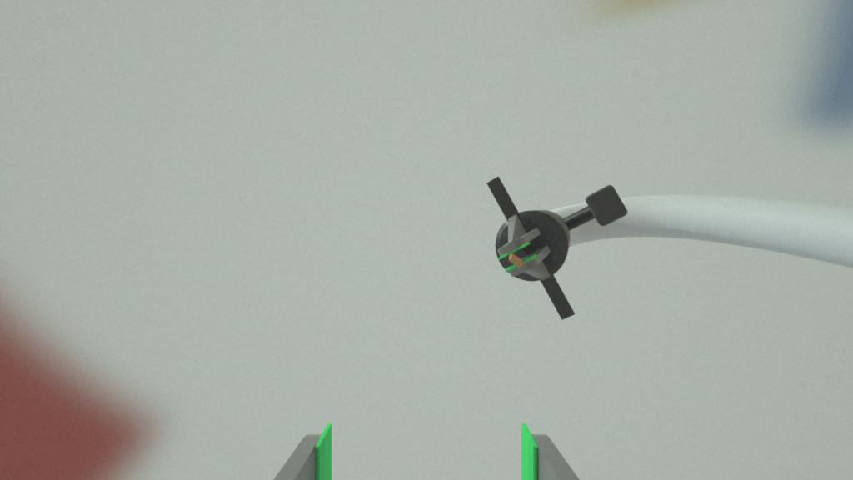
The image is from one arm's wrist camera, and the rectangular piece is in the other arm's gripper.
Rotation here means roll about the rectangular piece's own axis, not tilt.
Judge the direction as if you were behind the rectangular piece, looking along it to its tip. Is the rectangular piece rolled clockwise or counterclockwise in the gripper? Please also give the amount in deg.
clockwise, 26°
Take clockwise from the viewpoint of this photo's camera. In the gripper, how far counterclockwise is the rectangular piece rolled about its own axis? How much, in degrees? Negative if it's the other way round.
26
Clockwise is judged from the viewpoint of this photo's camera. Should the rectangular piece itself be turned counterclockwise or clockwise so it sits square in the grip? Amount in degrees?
clockwise, 26°
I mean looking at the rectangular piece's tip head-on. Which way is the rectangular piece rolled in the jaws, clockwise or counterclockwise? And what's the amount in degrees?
counterclockwise, 26°
